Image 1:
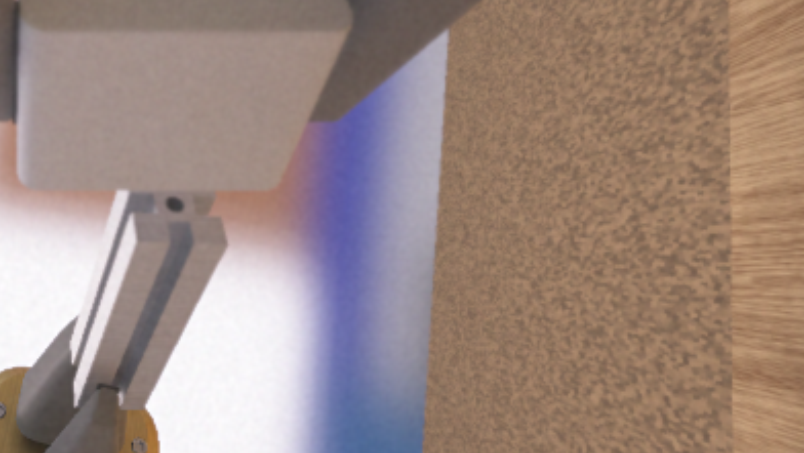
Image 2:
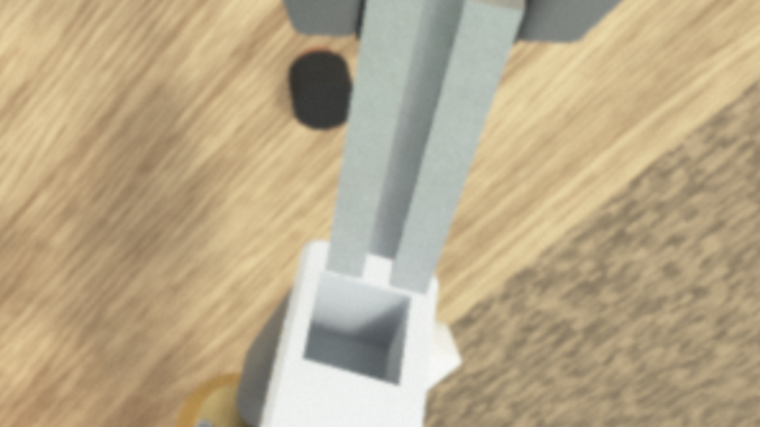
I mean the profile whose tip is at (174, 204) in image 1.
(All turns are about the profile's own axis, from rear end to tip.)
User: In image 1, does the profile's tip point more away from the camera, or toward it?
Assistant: Toward
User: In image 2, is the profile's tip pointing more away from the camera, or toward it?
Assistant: Away
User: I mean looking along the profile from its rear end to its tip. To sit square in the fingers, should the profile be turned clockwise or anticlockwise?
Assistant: Anticlockwise
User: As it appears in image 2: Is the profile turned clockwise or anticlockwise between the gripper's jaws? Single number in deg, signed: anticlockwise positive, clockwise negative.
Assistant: -13
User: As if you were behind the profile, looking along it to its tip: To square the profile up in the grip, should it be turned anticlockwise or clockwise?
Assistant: Anticlockwise
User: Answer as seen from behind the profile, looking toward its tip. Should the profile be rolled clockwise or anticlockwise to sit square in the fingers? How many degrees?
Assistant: 13° anticlockwise
